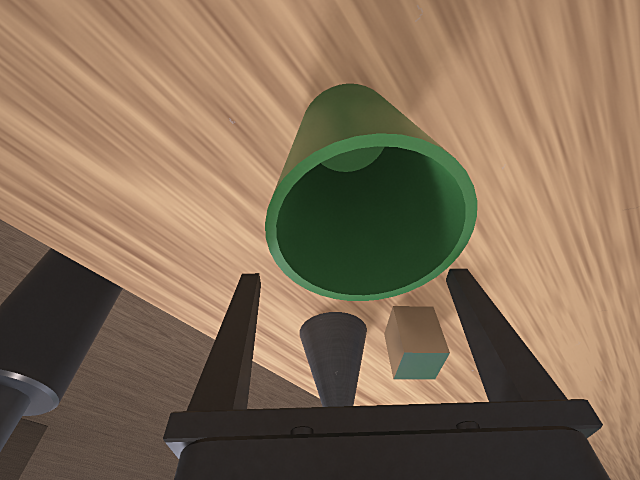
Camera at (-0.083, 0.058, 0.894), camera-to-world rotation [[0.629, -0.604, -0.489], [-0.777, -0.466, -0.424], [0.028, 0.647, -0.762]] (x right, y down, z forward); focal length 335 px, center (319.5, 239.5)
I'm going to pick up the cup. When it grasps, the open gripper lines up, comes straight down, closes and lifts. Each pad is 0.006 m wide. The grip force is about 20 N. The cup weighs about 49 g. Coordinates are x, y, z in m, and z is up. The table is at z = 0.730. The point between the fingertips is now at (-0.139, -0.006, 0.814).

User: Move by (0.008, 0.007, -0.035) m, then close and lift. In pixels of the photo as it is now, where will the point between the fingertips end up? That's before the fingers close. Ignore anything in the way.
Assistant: (346, 193)

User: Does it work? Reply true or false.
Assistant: false
